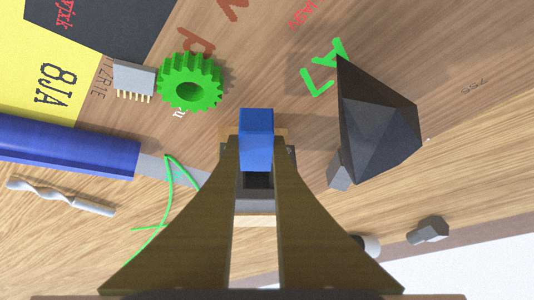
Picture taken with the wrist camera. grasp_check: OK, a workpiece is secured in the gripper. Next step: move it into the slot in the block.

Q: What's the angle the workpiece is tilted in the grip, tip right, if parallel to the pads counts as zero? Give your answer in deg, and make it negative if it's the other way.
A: 0

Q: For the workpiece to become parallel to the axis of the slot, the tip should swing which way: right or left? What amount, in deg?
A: Left, 6 degrees

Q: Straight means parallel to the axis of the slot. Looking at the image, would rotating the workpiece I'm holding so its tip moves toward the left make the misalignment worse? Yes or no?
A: No

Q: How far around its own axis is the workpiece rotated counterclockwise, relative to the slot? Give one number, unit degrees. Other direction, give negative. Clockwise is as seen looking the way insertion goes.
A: -3

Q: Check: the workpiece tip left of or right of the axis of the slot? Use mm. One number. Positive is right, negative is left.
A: -4.0

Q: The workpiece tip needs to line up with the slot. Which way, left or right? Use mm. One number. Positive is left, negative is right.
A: -4.0

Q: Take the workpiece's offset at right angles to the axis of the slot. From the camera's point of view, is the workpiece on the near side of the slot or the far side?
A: The near side.

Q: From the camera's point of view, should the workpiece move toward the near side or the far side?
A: Toward the far side.

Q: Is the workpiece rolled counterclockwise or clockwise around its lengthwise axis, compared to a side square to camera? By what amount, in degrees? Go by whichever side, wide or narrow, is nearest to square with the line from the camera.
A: 0 degrees
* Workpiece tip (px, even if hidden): [255, 159]
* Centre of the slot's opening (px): [259, 174]
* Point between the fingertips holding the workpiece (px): [256, 137]
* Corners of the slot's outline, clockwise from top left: [245, 161], [272, 162], [274, 187], [245, 186]
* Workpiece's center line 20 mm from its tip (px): [256, 137]
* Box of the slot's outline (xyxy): [245, 161, 274, 187]
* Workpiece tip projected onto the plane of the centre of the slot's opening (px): [252, 176]
